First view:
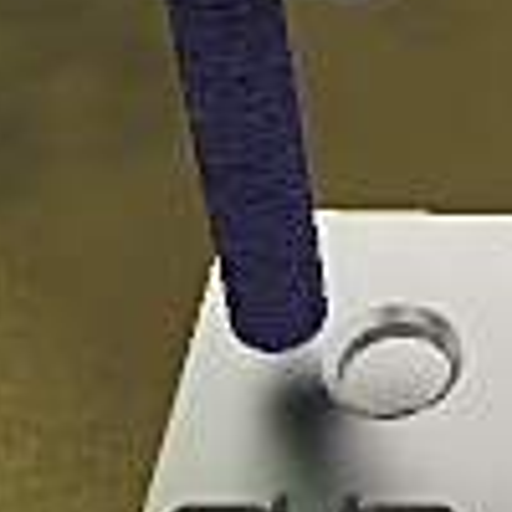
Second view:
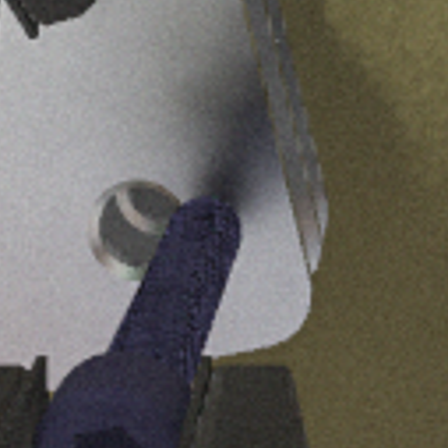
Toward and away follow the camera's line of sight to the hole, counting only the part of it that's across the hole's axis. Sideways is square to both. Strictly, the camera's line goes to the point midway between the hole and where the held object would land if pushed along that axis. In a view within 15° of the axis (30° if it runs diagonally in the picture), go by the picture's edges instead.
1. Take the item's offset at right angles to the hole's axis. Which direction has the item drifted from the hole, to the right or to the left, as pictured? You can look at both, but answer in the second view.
It has drifted to the right.
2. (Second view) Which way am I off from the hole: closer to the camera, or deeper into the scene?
Closer to the camera.
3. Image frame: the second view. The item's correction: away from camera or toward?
Away from the camera.
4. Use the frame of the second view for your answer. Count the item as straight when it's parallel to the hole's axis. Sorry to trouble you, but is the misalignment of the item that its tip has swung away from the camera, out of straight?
No
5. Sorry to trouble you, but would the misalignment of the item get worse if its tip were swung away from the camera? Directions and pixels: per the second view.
No
